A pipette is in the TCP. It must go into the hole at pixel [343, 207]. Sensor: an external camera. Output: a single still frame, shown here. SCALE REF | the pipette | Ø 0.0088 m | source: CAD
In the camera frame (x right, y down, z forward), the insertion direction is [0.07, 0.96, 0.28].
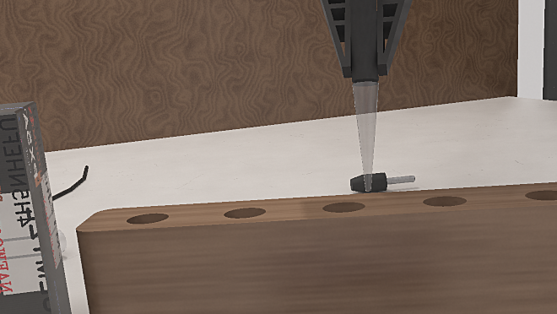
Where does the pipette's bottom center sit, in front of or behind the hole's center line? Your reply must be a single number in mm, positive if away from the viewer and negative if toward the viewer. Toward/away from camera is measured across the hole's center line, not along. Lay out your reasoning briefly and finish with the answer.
Bottom at (368, 190), hole at (343, 207)
Gap along the axis ≈ 3.1 mm
Pushed straight in, it lands at (368, 199)
Its miss has a component of 5.9 px away from the viewer
Scale that way ≈ 0.71 px/mm
Offset = 5.9 / 0.71 = 8.3 mm
So: 8.3
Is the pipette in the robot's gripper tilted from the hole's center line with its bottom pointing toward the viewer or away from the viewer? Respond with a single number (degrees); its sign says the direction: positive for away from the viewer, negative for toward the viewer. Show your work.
If it were straight, the pipette would be seen about 77° from end-on
It's seen about 92° from end-on
Its rear end leans 92 - 77 = 15° away from the viewer, so its bottom points toward the viewer
So: -15
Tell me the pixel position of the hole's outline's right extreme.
(365, 206)
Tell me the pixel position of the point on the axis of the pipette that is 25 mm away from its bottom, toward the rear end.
(366, 115)
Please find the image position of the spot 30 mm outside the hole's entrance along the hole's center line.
(338, 114)
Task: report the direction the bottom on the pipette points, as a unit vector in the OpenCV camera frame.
[0.03, 1.00, 0.03]
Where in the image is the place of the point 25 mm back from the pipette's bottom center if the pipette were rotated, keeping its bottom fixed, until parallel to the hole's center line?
(364, 115)
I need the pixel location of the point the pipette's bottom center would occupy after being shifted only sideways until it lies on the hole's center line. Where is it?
(343, 197)
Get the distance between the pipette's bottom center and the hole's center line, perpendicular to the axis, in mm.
11.8 mm
